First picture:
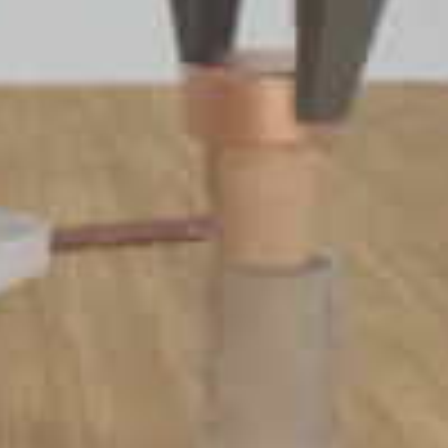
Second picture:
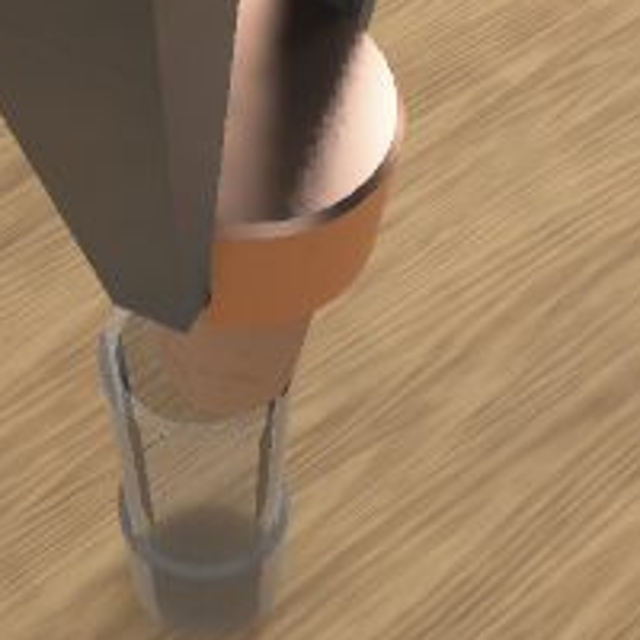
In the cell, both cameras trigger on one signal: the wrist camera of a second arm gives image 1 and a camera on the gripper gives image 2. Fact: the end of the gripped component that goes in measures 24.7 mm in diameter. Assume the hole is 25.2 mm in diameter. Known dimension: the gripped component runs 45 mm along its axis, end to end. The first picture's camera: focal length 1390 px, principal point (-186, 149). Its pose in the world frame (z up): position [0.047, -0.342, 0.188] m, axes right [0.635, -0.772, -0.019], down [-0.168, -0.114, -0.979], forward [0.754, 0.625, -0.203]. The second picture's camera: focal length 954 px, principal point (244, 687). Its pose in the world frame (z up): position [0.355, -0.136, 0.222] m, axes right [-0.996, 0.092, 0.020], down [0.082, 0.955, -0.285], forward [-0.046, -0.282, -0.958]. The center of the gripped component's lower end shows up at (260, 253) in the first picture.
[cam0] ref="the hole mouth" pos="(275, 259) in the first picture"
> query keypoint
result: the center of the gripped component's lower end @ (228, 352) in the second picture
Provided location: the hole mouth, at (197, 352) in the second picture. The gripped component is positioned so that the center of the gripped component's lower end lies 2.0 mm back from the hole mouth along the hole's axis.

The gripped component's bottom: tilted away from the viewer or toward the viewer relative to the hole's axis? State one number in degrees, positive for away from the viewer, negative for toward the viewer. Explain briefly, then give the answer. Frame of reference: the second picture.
Bottom at (228, 352)
30 mm back along its center line: (238, 201)
If it were straight, that would be at (229, 198)
The difference has a component of 3.4 px toward the viewer
At about 6.73 px/mm, that's 3.4 / 6.73 = 0.5 mm
Its upper end leans asin(0.5 / 30) = 1° that way, so its bottom points away from the viewer
So: 1

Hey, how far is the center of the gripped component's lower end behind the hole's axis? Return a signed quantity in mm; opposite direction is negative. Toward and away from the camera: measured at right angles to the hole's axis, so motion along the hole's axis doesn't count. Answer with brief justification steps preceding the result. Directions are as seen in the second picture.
The second picture: bottom at (228, 352), hole at (197, 352)
The first picture: bottom at (260, 253), hole at (275, 259)
Let g be the gap along the axis, d the offset away from the second picture's camera, and s the offset to the right in the second picture
s ≈ 4.7 mm
In the second picture it looks -0.1 mm out along the axis: 0.59 g + 0.81 d - 0.02 s = -0.1
In the first picture it looks 0.9 mm out along the axis: 0.96 g - 0.11 d - 0.25 s = 0.9
Solving: g = 2.0 mm, d = -1.5 mm
So: -1.5
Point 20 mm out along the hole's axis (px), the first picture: (279, 174)
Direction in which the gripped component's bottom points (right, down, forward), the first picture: [0.05, 0.98, 0.21]
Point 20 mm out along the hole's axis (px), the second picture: (193, 259)
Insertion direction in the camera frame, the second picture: [-0.02, 0.29, 0.96]
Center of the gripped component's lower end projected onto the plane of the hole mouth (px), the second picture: (228, 360)
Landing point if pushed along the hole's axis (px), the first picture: (259, 262)

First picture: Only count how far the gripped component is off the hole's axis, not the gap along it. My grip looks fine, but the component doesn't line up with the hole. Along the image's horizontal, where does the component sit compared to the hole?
To the left of it.
